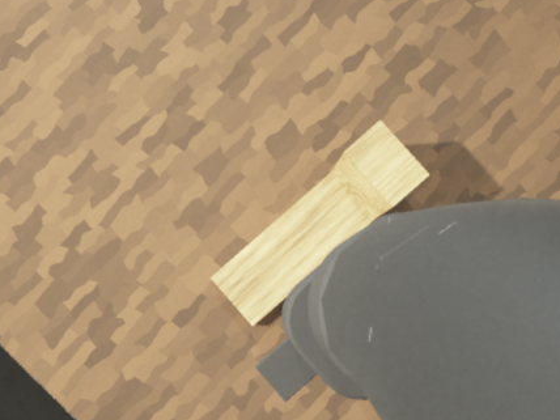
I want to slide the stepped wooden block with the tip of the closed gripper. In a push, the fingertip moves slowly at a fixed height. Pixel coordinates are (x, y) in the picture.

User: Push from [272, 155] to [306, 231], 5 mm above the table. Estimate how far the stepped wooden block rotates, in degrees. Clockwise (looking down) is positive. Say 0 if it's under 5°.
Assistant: -27

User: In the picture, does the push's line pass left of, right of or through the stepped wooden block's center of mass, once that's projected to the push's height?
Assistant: Left of it

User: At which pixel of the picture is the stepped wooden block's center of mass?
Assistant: [339, 207]

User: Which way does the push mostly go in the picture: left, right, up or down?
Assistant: down
